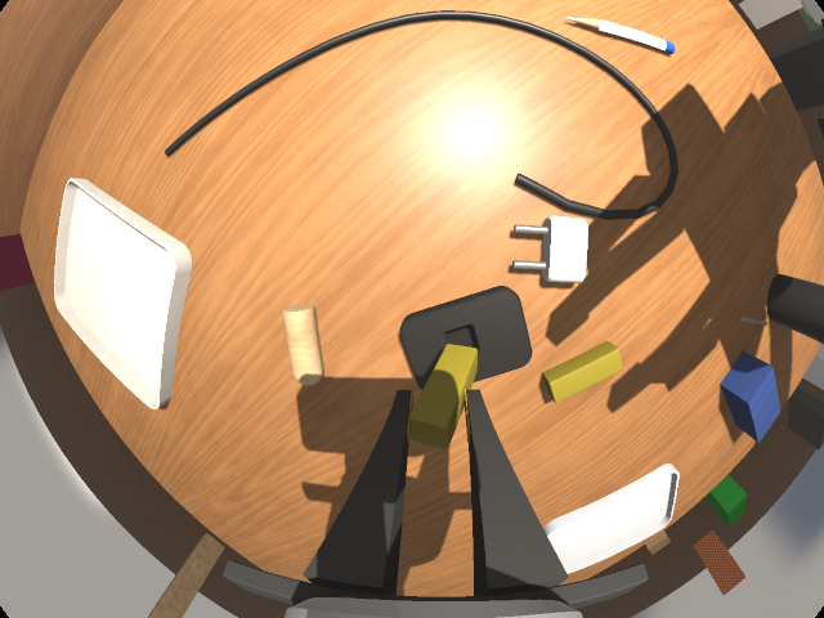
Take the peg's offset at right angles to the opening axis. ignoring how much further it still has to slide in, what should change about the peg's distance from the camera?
make it closer
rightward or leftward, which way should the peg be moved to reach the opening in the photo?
rightward
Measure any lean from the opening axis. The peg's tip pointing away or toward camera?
toward
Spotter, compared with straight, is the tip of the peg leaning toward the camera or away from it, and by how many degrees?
Toward the camera, 14.0°
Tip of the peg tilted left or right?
Right
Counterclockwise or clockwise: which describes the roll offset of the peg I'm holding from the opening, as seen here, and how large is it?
Clockwise, 16.7°.
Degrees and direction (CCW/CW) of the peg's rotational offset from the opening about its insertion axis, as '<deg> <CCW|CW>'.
16.7 CW
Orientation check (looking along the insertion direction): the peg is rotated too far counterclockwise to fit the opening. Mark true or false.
False
